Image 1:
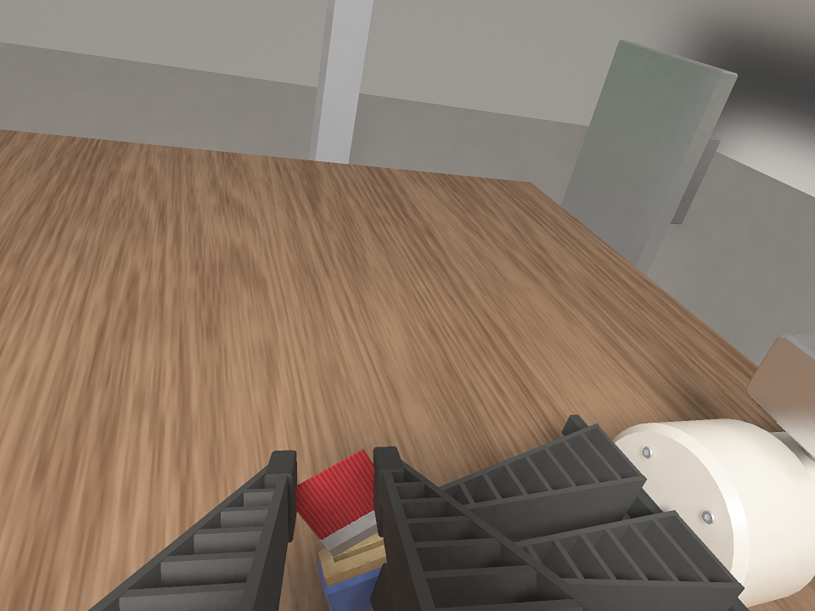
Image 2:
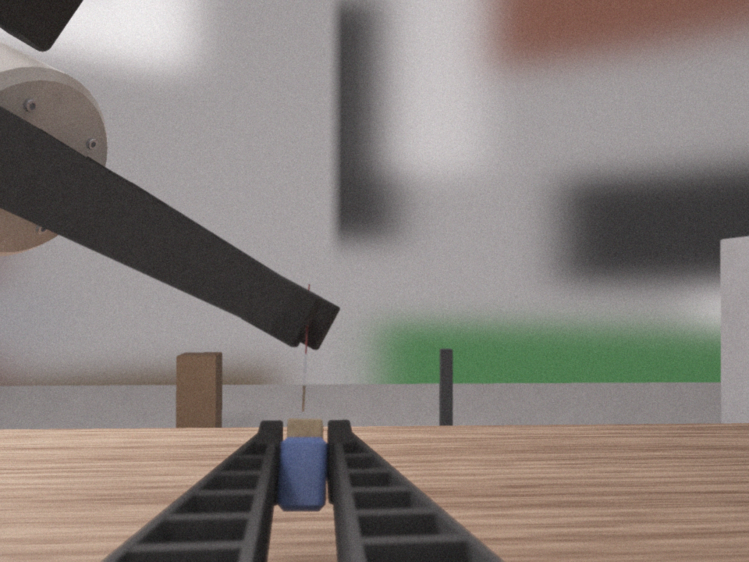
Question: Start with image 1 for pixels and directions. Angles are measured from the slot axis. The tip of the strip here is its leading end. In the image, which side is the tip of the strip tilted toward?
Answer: Right

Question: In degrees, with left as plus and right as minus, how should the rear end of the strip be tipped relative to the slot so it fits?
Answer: -12.2°

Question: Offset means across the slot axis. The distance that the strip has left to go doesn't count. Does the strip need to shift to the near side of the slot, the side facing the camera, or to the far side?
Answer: far

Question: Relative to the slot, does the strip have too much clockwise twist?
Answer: No.

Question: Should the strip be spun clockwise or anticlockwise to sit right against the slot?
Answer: clockwise

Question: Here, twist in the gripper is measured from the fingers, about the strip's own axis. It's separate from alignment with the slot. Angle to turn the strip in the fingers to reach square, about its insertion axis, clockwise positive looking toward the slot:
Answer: +15.8°

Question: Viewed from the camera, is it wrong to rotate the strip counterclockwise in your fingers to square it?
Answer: Yes
